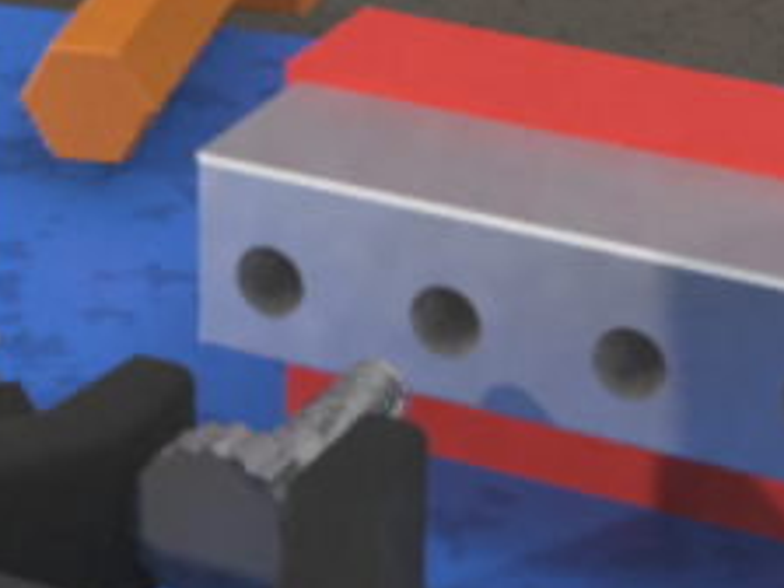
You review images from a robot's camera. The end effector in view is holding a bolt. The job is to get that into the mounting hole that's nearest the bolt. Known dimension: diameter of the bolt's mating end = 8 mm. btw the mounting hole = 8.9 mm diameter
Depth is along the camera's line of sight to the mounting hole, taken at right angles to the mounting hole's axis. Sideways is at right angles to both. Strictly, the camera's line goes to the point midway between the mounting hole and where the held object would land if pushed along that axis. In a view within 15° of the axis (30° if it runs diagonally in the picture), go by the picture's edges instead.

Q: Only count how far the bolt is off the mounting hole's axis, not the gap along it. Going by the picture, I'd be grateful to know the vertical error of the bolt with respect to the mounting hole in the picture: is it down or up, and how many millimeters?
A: Down, 1 mm
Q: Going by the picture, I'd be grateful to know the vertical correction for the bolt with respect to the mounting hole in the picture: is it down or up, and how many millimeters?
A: Up, 1 mm
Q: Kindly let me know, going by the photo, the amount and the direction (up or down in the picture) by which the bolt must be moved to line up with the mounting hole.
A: Up, 1 mm
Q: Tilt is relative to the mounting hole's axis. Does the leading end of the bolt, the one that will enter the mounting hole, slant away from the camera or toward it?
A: away
